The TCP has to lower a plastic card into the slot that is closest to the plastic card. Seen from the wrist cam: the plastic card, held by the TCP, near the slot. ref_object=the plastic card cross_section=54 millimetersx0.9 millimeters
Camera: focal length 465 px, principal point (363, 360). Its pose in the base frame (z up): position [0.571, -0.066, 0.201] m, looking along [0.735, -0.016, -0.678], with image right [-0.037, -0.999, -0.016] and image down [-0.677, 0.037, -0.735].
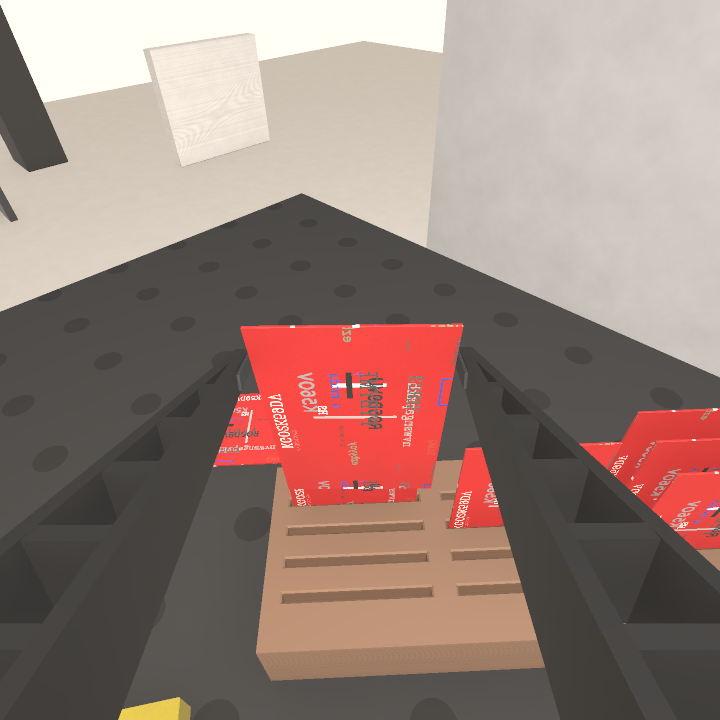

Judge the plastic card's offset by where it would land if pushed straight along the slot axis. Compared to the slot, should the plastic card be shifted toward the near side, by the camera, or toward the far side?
Toward the near side, 1.9 mm.
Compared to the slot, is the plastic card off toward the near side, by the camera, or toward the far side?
Toward the far side, 1.9 mm.
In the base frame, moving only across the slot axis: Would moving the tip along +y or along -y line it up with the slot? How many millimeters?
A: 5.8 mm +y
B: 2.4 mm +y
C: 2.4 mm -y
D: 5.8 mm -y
B
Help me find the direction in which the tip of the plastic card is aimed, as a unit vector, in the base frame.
[0.10, -0.01, -0.99]
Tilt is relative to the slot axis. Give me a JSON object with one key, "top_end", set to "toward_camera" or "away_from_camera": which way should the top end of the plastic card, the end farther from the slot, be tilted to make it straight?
{"top_end": "away_from_camera"}
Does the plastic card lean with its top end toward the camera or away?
toward
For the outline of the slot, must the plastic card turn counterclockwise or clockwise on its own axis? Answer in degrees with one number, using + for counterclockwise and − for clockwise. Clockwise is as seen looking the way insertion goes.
2
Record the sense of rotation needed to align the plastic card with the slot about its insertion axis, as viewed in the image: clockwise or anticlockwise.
anticlockwise
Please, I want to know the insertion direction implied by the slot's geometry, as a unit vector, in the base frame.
[0.00, 0.00, -1.00]
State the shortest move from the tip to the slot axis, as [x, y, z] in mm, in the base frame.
[-2.0, 2.4, 0.0]
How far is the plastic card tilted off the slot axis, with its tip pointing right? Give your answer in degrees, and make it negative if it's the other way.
0
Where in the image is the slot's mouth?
(355, 527)
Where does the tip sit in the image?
(359, 488)
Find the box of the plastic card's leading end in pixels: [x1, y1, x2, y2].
[292, 486, 427, 489]
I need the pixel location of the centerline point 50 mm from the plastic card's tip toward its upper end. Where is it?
(355, 411)
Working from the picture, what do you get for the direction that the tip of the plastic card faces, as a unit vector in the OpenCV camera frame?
[0.02, 0.66, 0.75]
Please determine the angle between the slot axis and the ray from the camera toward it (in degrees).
28 degrees
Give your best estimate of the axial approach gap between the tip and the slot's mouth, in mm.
26.8 mm
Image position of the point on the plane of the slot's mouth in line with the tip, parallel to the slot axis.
(361, 523)
